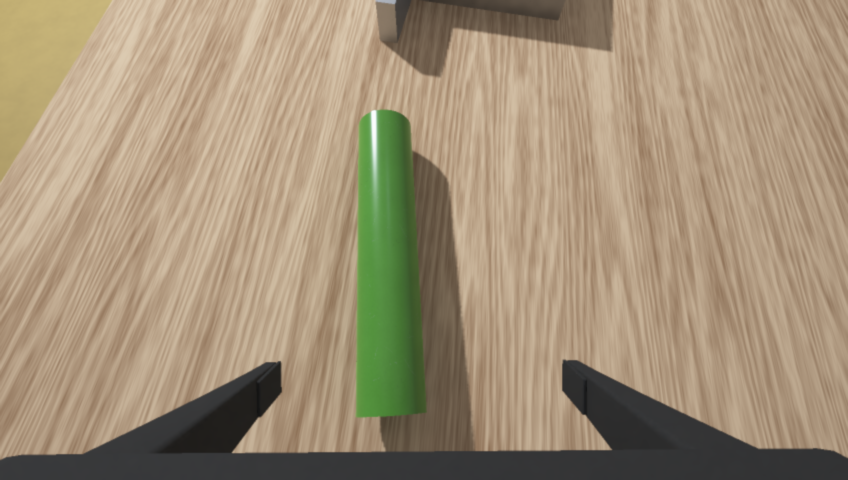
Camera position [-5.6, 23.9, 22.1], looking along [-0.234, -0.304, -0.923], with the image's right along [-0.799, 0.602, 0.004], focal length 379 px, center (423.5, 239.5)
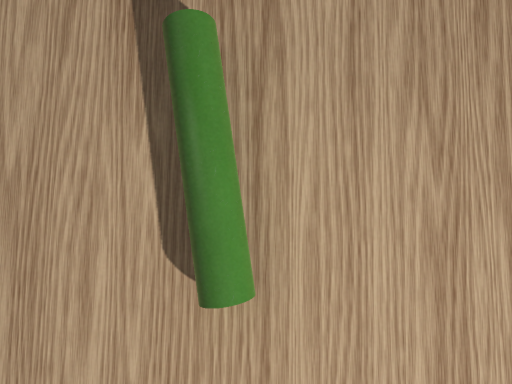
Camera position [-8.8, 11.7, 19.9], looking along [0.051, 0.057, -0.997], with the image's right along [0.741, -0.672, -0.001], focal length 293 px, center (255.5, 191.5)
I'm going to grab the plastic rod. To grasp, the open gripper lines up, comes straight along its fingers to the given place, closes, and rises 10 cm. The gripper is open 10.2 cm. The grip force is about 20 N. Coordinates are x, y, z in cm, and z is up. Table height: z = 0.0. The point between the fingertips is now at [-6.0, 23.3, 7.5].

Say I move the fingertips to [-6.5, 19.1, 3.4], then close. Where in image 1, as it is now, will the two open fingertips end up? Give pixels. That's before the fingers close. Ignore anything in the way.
[278, 303] and [482, 302]

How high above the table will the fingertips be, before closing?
3.4 cm

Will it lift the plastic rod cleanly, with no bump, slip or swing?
No.
